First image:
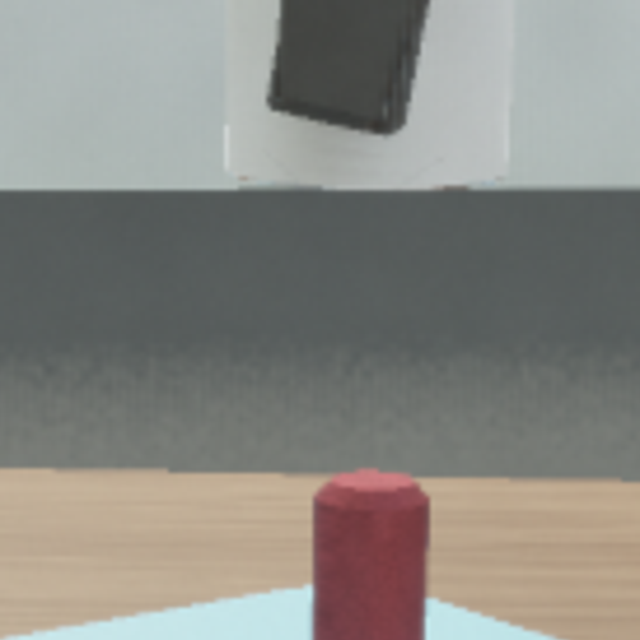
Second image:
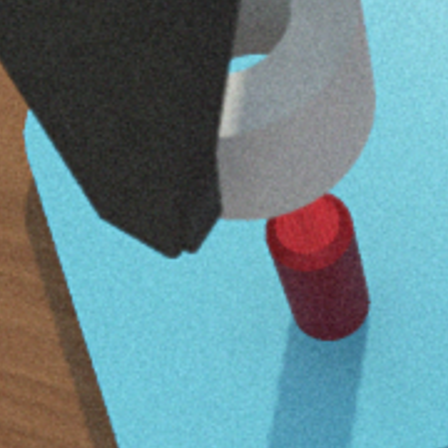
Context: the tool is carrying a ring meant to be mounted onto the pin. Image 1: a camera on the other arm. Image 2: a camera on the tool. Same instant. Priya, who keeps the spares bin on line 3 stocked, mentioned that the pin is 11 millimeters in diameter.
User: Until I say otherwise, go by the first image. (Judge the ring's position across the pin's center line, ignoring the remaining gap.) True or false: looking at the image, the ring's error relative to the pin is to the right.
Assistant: False

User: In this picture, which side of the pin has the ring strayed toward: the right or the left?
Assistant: It has strayed toward the left.

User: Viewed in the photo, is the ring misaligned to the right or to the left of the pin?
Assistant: Left

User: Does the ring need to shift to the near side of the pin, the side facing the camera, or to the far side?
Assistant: far

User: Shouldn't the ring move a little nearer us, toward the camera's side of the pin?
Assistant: No
